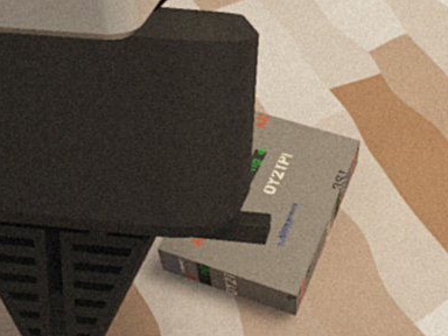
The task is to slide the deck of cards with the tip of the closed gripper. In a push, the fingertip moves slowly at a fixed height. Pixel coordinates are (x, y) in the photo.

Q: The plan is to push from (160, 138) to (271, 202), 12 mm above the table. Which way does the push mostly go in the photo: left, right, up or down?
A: right

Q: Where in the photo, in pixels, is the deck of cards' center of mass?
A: (265, 202)

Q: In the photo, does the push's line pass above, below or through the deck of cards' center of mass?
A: Through it

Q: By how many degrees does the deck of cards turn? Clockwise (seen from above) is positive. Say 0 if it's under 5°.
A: 0
